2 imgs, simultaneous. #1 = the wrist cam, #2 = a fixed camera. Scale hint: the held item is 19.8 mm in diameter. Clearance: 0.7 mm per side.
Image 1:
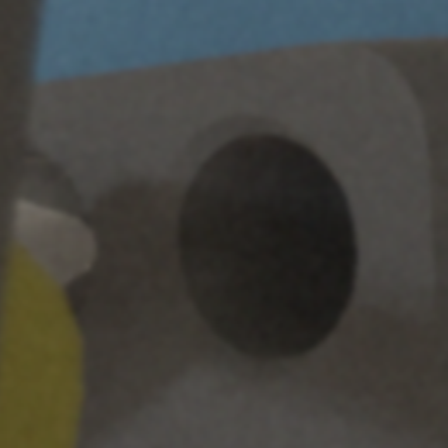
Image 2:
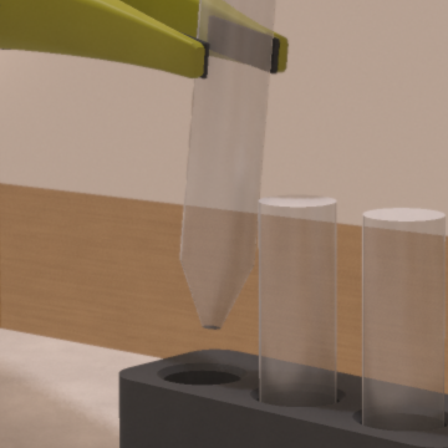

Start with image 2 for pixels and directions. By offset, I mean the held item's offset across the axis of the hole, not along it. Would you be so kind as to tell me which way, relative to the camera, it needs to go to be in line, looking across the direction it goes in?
Away from the camera
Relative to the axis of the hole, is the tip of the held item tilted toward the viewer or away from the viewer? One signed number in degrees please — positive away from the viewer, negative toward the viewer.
-1
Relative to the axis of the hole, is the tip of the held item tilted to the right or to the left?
Left
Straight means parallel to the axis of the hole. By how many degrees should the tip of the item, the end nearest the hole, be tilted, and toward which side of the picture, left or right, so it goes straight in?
5° to the right
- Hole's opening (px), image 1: [245, 247]
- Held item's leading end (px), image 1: [77, 244]
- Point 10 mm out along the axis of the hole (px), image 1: [146, 253]
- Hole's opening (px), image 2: [202, 373]
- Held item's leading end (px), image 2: [211, 327]
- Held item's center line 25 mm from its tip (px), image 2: [219, 234]
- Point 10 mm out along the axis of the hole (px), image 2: [202, 337]
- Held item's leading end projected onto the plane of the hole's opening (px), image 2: [212, 377]
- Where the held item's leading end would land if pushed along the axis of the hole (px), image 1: [209, 236]
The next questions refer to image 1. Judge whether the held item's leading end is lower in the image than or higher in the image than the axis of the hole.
Higher
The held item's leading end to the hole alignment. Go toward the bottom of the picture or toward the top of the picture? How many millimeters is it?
Down, 1.2 mm
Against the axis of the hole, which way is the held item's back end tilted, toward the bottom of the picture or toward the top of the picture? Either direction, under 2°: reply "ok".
Down
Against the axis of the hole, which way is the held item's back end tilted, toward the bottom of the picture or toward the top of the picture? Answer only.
Down
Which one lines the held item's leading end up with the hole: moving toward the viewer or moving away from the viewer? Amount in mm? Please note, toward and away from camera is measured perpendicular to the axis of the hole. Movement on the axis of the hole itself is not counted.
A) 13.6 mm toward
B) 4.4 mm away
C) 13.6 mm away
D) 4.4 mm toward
D
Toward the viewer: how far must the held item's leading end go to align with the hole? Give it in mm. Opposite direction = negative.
4.4
